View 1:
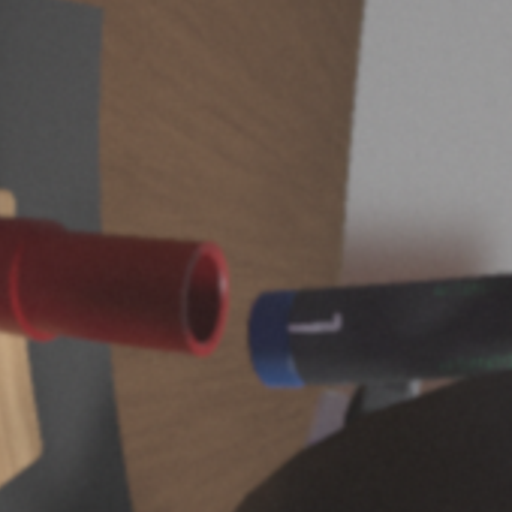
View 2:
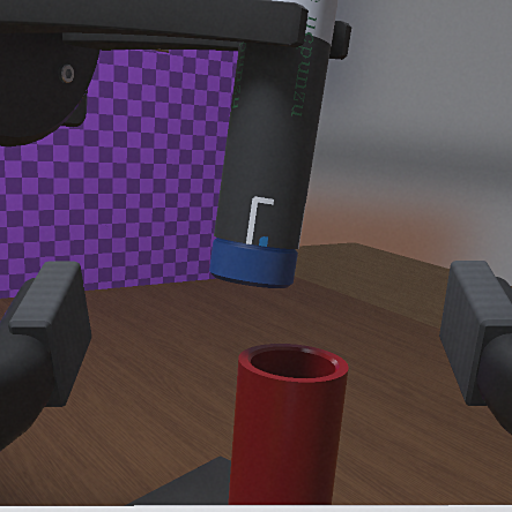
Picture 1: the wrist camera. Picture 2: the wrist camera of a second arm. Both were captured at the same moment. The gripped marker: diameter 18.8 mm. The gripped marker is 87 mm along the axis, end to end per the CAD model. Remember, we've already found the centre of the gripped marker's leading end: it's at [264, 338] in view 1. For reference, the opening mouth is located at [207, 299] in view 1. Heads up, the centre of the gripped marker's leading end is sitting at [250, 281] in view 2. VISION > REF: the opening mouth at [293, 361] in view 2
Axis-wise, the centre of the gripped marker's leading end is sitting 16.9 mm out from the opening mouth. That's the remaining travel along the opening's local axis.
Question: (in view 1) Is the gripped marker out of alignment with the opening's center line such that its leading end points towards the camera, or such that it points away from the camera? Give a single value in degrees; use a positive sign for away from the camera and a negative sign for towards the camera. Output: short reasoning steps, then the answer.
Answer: If it were straight, the gripped marker would be seen about 70° from end-on
It's seen about 67° from end-on
Its tail end leans 70 - 67 = 3° towards the camera, so its leading end points away from the camera
Final answer: 3
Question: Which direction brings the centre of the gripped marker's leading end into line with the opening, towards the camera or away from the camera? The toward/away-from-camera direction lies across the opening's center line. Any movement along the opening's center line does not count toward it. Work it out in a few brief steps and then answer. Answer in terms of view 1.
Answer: View 1: leading end at [264, 338], opening at [207, 299]
View 2: leading end at [250, 281], opening at [293, 361]
Let g be the gap along the axis, d the offset away from view 1's camera, and s the offset downward in view 1
s ≈ 6.9 mm
In view 1 it looks 11.6 mm out along the axis: 0.91 g + 0.41 d - 0.01 s = 11.6
In view 2 it looks 16.8 mm out along the axis: 0.94 g - 0.26 d - 0.21 s = 16.8
Solving: g = 16.9 mm, d = -9.1 mm
Final answer: away
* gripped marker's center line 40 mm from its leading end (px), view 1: [469, 327]
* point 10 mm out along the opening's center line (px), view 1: [250, 303]
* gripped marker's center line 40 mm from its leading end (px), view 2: [278, 93]
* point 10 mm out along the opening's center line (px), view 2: [297, 319]
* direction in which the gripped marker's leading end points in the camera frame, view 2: [-0.15, 0.97, 0.21]
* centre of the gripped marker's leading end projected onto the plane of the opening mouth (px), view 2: [245, 352]
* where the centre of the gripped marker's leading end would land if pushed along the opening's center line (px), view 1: [186, 330]
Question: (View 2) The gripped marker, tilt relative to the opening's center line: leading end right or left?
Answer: left
